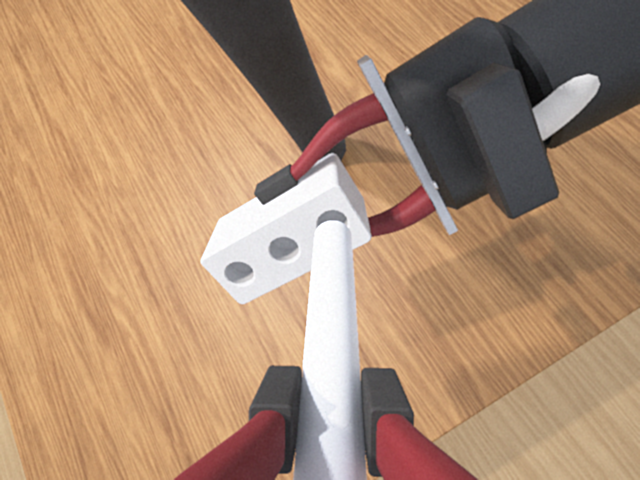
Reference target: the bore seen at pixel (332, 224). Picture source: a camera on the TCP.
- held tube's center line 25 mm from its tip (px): (332, 271)
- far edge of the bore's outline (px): (333, 237)
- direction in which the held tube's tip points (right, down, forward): [0.04, -0.53, 0.85]
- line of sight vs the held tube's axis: 31°
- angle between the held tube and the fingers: 30°
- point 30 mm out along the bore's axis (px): (334, 257)
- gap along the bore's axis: 33.3 mm
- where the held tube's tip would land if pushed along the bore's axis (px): (331, 202)

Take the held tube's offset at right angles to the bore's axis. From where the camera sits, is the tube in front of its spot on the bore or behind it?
in front

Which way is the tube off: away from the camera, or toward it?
toward

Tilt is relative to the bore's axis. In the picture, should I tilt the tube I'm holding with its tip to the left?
Yes

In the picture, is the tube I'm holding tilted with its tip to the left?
No

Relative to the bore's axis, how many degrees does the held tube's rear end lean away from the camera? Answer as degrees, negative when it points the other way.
0
